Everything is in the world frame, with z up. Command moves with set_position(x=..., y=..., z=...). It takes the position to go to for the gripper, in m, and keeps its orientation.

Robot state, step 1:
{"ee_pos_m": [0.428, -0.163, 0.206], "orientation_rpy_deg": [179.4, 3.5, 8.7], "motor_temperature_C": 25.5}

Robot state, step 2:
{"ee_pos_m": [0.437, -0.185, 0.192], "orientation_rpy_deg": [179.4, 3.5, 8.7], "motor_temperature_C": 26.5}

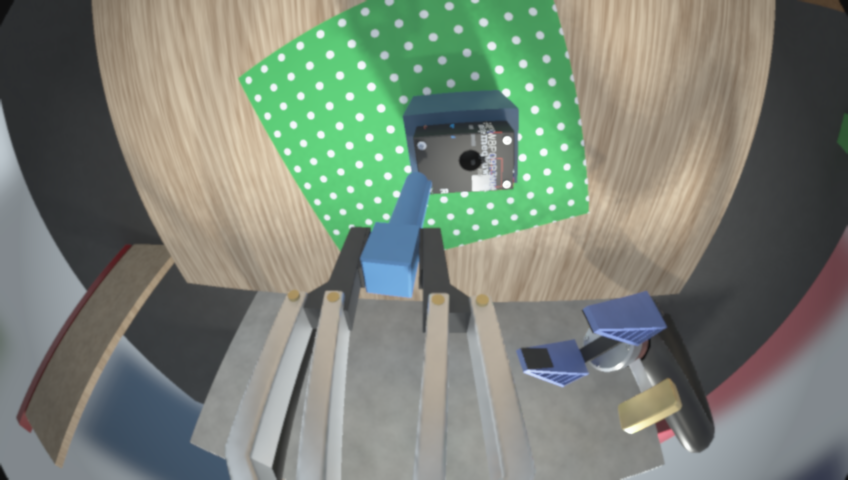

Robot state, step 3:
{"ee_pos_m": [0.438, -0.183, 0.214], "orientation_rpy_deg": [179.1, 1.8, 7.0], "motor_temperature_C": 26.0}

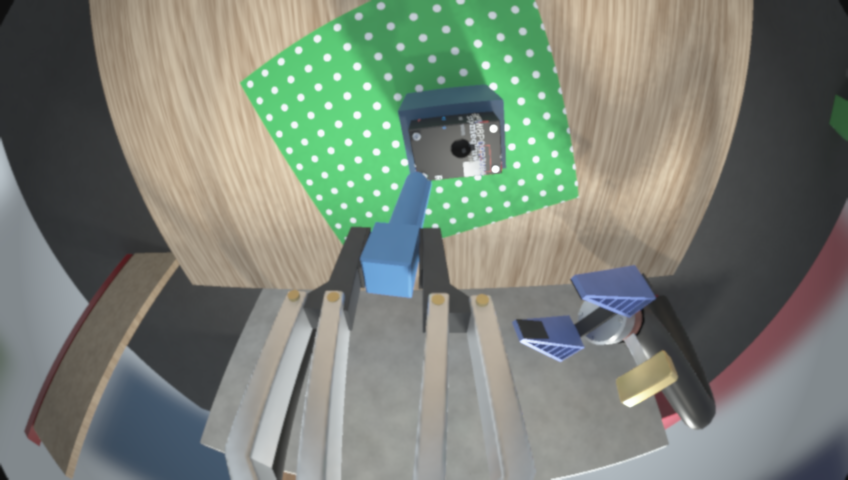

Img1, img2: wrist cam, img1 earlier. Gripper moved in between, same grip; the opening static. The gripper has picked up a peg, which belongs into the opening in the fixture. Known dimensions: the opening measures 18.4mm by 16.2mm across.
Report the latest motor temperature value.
26.0 C
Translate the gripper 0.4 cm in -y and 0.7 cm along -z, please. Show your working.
Now at [0.438, -0.183, 0.214]
Move by [0.000, -0.004, -0.007]
x: 0.438 + 0.000 = 0.438
y: -0.183 - 0.004 = -0.187
z: 0.214 - 0.007 = 0.207
Final answer: set_position(x=0.438, y=-0.187, z=0.207)
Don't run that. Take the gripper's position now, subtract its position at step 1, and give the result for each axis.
[0.010, -0.020, 0.008]
